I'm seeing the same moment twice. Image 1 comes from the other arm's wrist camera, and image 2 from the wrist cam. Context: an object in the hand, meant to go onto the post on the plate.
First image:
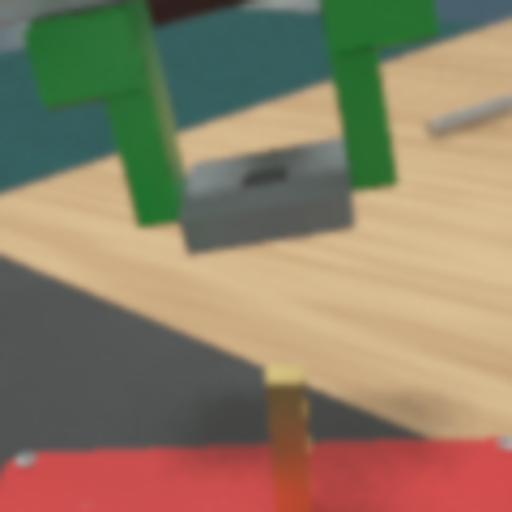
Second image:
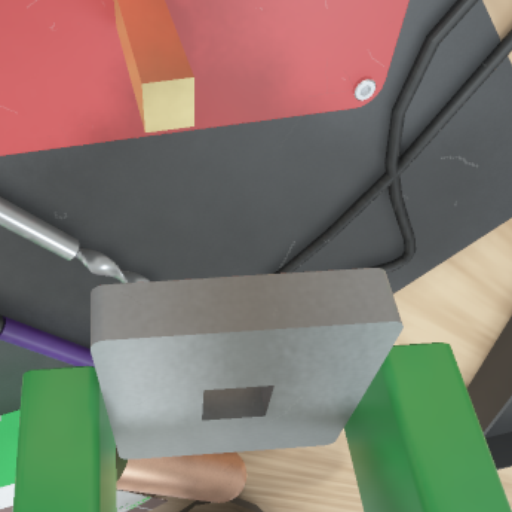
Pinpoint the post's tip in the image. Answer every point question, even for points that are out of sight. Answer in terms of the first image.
(285, 374)

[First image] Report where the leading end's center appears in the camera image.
(272, 210)

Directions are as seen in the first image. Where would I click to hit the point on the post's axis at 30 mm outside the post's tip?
(277, 251)

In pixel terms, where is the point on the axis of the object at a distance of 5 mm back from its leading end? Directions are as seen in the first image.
(268, 188)

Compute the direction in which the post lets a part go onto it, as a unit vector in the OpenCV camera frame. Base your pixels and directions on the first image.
[0.08, 0.92, 0.39]

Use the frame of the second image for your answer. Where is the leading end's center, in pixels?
(229, 354)

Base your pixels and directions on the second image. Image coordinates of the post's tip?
(169, 106)

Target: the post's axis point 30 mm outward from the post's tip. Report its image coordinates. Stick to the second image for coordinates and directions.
(210, 233)

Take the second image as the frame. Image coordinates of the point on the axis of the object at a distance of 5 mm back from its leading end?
(233, 386)

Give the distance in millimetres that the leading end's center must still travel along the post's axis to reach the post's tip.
43.0 mm

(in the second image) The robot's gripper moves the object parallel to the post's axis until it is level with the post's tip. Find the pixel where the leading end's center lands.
(170, 160)

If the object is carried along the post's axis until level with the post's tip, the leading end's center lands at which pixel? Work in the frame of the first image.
(284, 394)

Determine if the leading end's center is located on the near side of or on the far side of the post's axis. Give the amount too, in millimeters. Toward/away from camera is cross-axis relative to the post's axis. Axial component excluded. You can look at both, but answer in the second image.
far side, 9.9 mm

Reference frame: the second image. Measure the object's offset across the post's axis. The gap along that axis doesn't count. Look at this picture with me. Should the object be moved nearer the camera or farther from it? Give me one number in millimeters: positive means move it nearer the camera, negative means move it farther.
+9.9 mm

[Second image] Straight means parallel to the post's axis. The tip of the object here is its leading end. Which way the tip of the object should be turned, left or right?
It should be turned to the left.

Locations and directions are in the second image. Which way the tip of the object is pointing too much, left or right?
It points too much to the right.

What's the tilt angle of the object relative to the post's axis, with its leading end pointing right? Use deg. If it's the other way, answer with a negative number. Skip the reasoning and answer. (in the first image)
7

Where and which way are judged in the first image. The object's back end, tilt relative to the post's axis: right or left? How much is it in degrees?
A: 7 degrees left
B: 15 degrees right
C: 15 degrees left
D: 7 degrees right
A
